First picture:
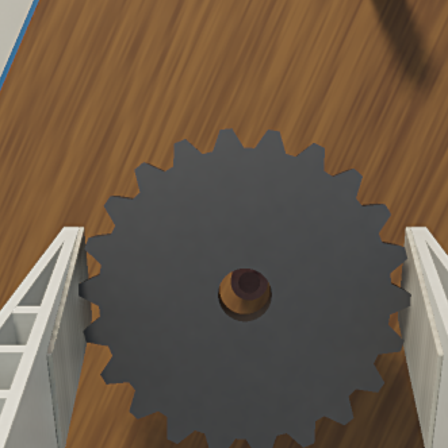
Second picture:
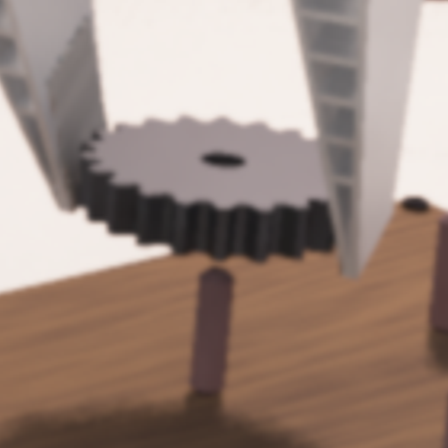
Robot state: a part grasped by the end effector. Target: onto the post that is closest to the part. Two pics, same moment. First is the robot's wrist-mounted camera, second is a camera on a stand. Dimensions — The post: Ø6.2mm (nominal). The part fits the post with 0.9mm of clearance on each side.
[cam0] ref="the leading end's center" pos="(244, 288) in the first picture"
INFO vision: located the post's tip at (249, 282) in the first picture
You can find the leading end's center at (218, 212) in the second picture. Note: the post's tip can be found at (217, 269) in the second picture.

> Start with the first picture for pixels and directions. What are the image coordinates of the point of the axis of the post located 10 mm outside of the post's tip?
(249, 288)

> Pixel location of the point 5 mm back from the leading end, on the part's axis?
(244, 291)

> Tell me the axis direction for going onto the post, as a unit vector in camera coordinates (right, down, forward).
[0.00, -0.07, 1.00]

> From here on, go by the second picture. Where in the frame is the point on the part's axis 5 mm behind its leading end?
(221, 185)

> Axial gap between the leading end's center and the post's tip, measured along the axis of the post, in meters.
0.0105 m

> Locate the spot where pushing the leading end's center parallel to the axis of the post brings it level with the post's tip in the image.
(213, 269)

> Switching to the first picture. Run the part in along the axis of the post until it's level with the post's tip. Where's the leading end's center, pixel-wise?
(244, 283)

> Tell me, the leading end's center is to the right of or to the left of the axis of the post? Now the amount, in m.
left, 0.0007 m

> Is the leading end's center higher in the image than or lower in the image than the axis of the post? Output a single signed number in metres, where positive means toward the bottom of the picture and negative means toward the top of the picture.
0.0001

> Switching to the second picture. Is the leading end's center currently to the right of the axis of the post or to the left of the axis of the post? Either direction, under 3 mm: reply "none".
none
